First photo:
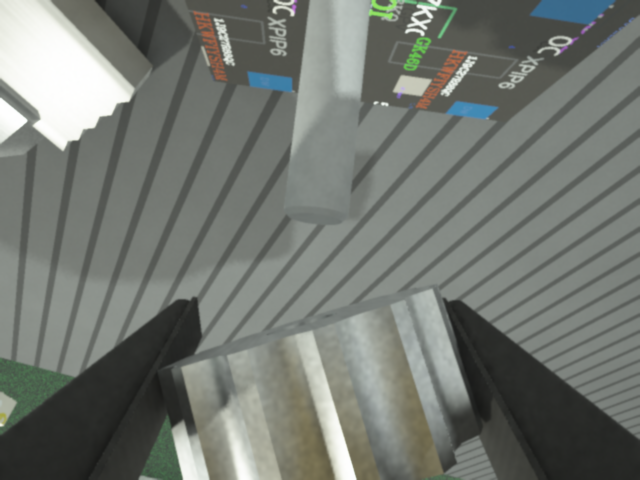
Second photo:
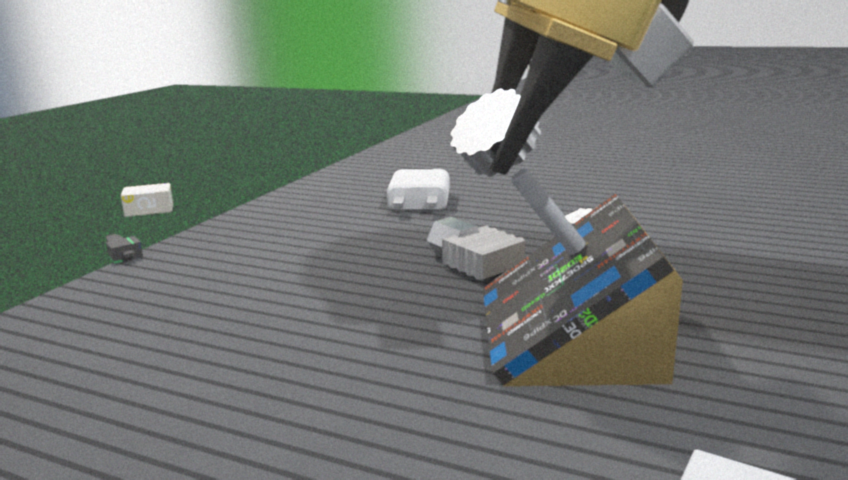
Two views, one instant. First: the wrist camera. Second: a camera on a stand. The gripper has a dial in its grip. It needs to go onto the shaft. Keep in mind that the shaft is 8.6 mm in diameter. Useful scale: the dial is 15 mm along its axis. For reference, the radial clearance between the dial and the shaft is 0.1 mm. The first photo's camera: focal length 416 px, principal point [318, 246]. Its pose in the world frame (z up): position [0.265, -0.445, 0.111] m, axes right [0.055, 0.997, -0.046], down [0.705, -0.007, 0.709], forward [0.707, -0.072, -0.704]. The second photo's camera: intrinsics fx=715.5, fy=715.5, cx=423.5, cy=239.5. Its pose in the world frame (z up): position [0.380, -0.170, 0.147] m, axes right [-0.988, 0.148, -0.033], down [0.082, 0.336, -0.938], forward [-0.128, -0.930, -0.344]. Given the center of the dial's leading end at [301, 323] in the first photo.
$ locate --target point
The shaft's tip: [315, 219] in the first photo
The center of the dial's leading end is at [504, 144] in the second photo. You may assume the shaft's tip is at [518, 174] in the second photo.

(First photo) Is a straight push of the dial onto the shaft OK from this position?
No. Tilt the dial's tail end 23.0° left, pivoting on its leading end. Shift the dial 3.0 mm to the far side. Then guide it straight on.
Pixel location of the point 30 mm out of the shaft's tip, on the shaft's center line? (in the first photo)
[287, 458]
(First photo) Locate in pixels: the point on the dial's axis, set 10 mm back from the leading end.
[325, 406]
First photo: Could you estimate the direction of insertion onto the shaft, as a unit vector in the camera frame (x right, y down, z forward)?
[0.11, -0.99, 0.13]
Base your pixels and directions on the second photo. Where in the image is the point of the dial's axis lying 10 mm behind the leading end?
[491, 128]
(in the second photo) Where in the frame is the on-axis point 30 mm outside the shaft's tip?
[473, 117]
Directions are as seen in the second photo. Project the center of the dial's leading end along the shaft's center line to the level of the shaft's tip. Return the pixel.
[524, 169]
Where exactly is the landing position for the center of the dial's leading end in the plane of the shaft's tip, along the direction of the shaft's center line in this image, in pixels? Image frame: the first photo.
[314, 214]
